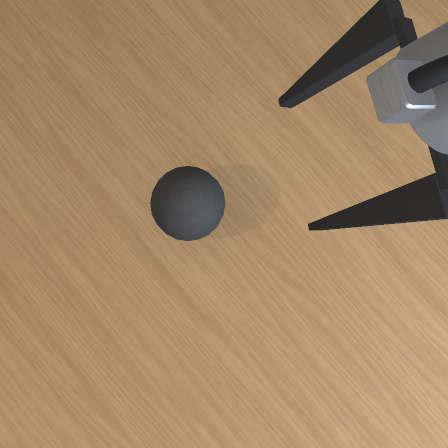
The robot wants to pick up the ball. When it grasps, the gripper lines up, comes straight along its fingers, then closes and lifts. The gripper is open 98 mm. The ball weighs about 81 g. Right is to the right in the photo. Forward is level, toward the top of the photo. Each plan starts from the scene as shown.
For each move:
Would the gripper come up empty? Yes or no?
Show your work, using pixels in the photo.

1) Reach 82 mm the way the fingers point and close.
Open fingertips: [221, 145] and [244, 251]
Their height above the table: 18 mm
Way in: clear.
Between the pads: nothing. They close 3 mm to the side of it.
Answer: Yes

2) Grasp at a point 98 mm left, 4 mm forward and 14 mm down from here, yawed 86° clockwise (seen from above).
Open fingertips: [117, 181] and [234, 149]
Their height above the table: 66 mm
Way in: clear.
Between the pads: nothing. They close 3 mm to the side of it.
Answer: Yes

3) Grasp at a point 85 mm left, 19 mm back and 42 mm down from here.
Open fingertips: [182, 146] and [204, 256]
Their height above the table: 39 mm
Way in: clear.
The fingers overlap it by 23 mm from their tips.
Width at the pads: 60 mm
Once gripped, the pads press on it about 15° from head-on.
Weight: about 81 g
Center of mass: [187, 203]
The pads can hold that.
Answer: No

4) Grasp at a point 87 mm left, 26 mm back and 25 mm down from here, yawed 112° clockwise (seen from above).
Open fingertips: [131, 193] and [249, 213]
Their height above the table: 56 mm
Way in: clear.
The fingers overlap it by 9 mm from their tips.
They meet a corner or a slope.
That's too steep for friction to hold.
Answer: Yes

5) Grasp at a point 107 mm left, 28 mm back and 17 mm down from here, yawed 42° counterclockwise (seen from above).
Open fingertips: [116, 170] and [213, 239]
Their height above the table: 63 mm
Way in: clear.
The fingers overlap it by 6 mm from their tips.
They meet a corner or a slope.
That's too steep for friction to hold.
Answer: Yes
